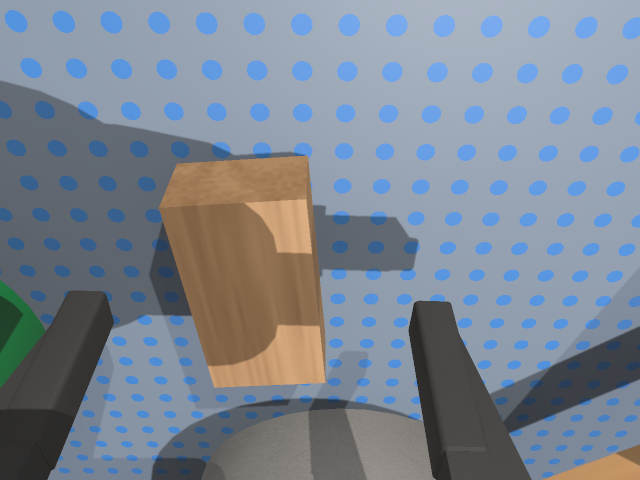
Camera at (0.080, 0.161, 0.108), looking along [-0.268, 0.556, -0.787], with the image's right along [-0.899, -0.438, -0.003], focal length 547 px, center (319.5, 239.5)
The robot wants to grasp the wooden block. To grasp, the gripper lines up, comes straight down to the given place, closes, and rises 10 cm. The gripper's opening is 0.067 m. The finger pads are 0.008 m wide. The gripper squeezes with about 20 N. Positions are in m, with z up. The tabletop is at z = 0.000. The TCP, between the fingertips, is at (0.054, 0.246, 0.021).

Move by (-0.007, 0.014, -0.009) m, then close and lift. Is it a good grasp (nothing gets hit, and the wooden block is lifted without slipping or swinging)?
Yes.
